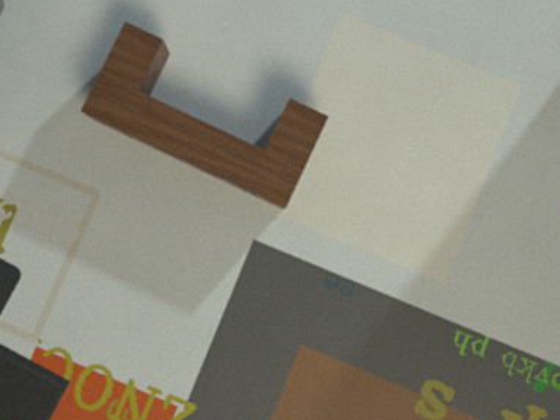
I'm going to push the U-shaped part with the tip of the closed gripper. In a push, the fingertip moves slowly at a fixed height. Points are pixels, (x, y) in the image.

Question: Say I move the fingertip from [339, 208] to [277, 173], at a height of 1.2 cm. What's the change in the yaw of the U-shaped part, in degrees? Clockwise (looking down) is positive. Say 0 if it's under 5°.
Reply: 0
